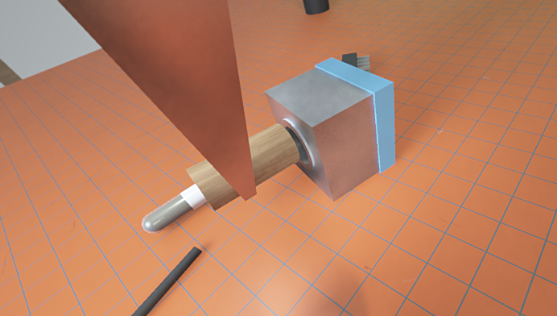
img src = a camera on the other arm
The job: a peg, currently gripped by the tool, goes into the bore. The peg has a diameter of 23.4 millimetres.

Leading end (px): (287, 143)
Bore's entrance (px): (296, 145)
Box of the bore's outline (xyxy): [285, 126, 308, 164]
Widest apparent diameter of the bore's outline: 43 px
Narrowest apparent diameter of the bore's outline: 11 px
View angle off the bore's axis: 75°
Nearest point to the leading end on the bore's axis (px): (289, 149)
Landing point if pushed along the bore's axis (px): (294, 139)

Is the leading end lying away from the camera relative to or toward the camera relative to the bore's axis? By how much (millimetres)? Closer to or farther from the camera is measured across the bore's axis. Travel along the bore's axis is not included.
Can't tell exactly from this view: somewhere between 10 mm toward and 0 mm. A closer look or another angle would help.

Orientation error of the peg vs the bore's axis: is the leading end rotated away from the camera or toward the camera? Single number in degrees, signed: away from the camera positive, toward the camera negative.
5

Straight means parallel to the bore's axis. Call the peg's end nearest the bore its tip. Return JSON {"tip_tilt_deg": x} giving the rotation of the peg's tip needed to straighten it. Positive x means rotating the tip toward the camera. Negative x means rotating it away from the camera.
{"tip_tilt_deg": 5}
